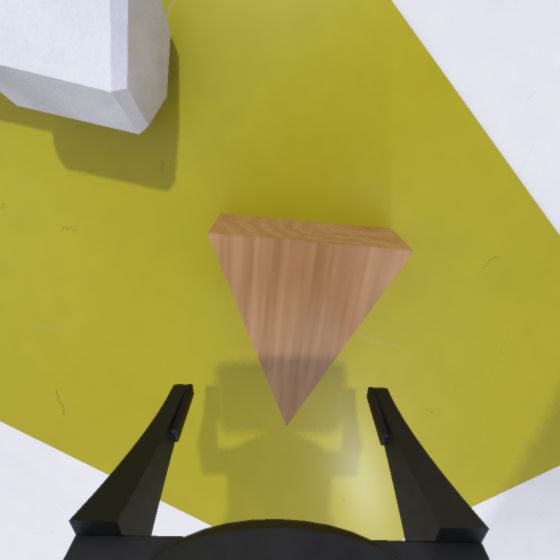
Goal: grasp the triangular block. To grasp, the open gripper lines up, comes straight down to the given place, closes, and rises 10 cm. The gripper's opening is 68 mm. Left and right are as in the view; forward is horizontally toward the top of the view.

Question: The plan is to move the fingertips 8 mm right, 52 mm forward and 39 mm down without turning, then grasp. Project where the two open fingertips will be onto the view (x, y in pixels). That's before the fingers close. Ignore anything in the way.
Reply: [221, 230] and [380, 232]

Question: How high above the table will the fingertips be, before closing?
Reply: 7 mm

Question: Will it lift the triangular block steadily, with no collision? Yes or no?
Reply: No

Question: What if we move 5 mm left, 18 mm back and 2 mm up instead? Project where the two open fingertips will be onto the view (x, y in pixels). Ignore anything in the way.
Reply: [186, 424] and [351, 427]
